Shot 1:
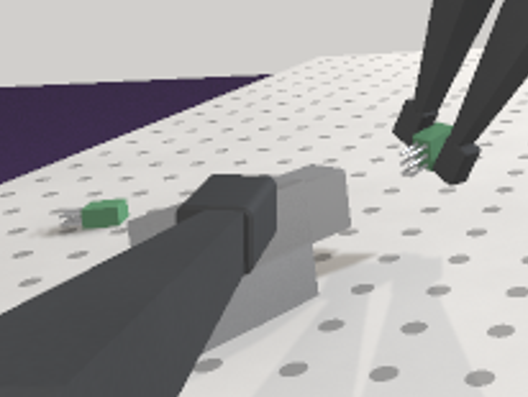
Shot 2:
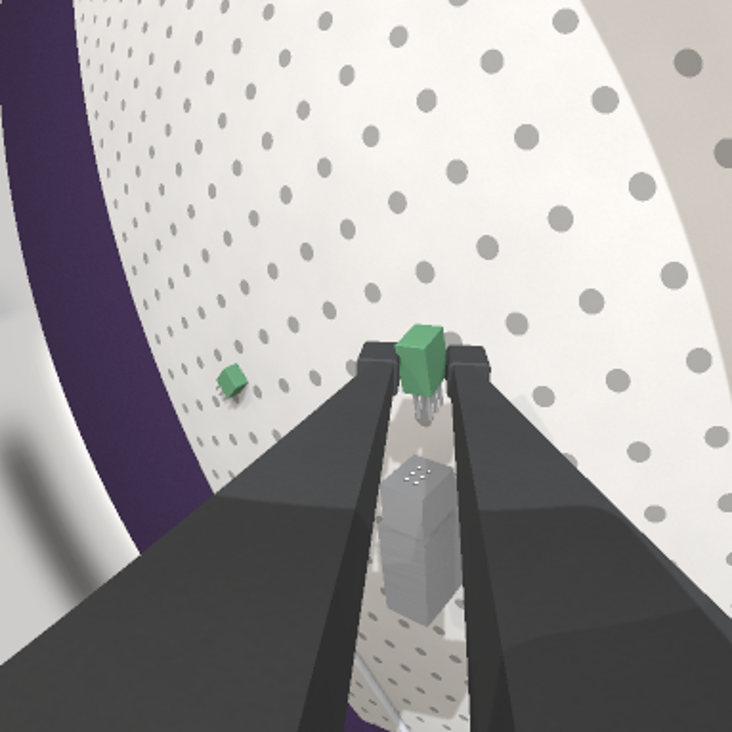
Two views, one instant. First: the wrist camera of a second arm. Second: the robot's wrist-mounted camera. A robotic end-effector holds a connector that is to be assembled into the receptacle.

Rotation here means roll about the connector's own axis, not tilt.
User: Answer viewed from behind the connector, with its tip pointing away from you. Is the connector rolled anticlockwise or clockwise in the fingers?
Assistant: Clockwise
